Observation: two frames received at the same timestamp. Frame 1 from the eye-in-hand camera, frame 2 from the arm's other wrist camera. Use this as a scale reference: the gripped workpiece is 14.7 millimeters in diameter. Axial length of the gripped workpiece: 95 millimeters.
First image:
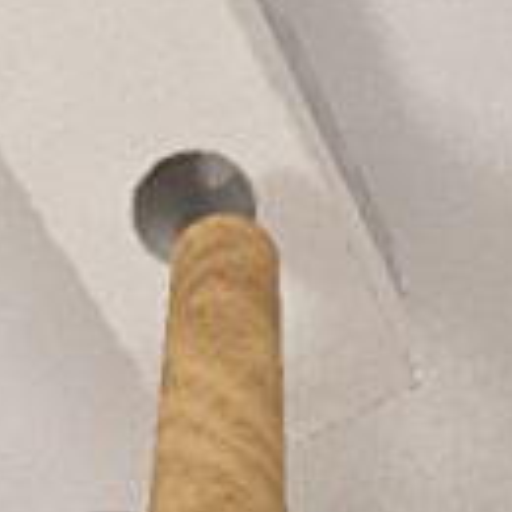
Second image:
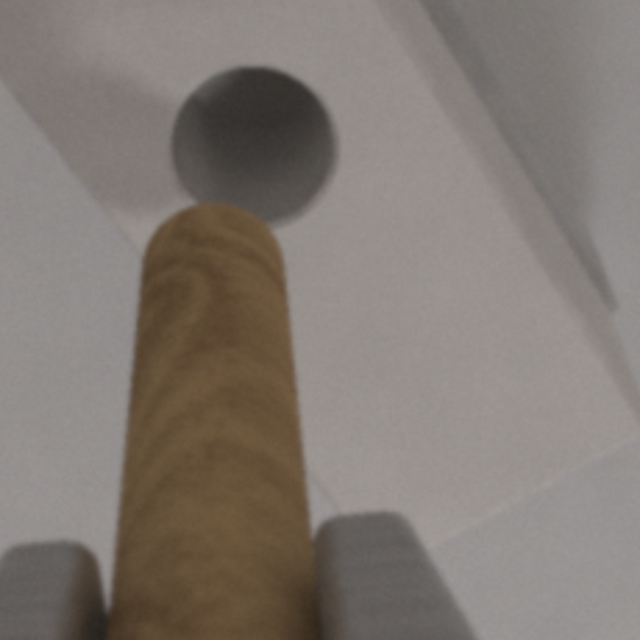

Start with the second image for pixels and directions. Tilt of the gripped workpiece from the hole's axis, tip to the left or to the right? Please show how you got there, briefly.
Tip at [213, 265]
50 mm back along its center line: [213, 508]
If it were straight, that would be at [191, 532]
The difference has a component of 20.6 px to the right
At about 12.8 px/mm, that's 20.6 / 12.8 = 1.6 mm
Its back end leans asin(1.6 / 50) = 2° that way, so its tip points to the left
Final answer: left
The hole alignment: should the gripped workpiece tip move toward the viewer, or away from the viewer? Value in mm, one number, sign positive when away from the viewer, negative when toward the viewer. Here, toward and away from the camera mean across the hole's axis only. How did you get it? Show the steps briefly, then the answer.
The second image: tip at [213, 265], hole at [252, 149]
The first image: tip at [225, 259], hole at [194, 213]
Let g be the gap along the axis, d the offset away from the second image's camera, and s the offset to the right in the second image
s ≈ -3.5 mm
In the second image it looks 11.7 mm out along the axis: 0.35 g + 0.94 d + 0.02 s = 11.7
In the first image it looks 6.2 mm out along the axis: 0.37 g - 0.91 d - 0.18 s = 6.2
Solving: g = 23.9 mm, d = 3.6 mm
Final answer: -3.6
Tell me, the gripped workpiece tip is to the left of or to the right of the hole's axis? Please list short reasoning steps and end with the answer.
Tip at [213, 265], hole at [252, 149]
Gap along the axis ≈ 24.0 mm
Pushed straight in, it lands at [220, 178]
Its miss has a component of 30.3 px to the left
Scale that way ≈ 8.67 px/mm
Offset = 30.3 / 8.67 = 3.5 mm
Final answer: left
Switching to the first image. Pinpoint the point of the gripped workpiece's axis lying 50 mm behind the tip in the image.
[219, 462]
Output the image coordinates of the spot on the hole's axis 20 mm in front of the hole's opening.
[195, 269]
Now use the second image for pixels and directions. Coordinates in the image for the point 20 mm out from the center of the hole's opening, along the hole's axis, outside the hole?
[249, 218]
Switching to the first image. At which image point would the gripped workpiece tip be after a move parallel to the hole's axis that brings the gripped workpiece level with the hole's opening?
[221, 193]
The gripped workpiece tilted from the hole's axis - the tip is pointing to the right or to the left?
right
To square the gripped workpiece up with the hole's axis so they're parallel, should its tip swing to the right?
no
